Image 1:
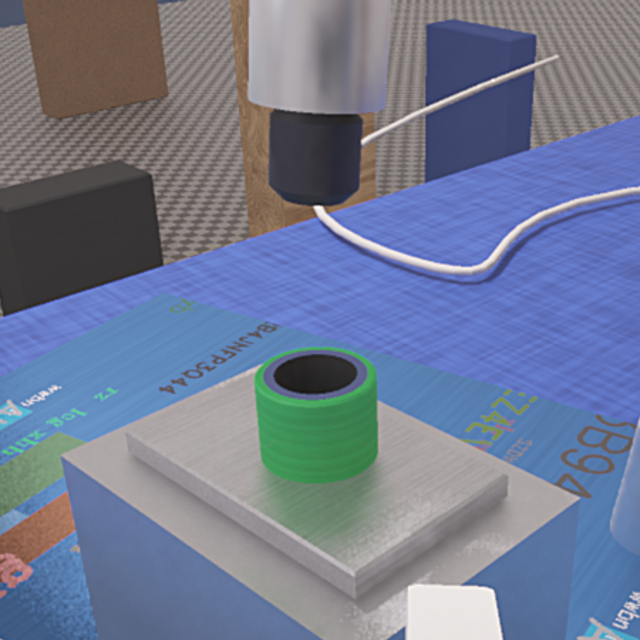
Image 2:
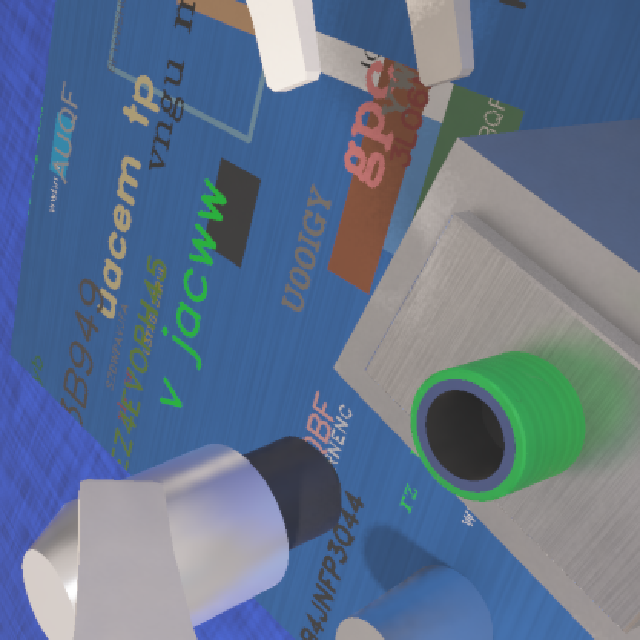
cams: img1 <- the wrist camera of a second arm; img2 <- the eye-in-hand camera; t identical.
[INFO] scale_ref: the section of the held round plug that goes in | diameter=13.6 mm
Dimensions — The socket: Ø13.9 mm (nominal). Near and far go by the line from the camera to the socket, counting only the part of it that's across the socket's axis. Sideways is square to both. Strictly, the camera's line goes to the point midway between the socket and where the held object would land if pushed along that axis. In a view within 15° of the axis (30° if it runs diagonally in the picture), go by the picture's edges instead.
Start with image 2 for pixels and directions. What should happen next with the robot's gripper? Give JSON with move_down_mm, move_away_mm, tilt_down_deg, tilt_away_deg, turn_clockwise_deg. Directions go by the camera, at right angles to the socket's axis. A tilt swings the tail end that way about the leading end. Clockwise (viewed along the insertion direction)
{"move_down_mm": 0.8, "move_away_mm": -0.9, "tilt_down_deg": -5, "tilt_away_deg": -6, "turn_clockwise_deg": 0}
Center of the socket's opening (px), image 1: [315, 373]
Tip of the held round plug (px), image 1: [313, 198]
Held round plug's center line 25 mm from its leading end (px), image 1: [320, 20]
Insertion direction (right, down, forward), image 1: [0.01, 0.85, 0.52]
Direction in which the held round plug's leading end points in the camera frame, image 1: [-0.07, 0.90, 0.42]
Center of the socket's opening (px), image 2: [463, 435]
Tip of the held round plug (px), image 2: [316, 479]
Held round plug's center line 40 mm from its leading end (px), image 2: [67, 593]
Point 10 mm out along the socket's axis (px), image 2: [420, 450]
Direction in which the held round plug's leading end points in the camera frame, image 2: [0.85, -0.25, 0.46]
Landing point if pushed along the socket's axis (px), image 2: [457, 431]
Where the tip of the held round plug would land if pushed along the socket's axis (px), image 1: [322, 375]
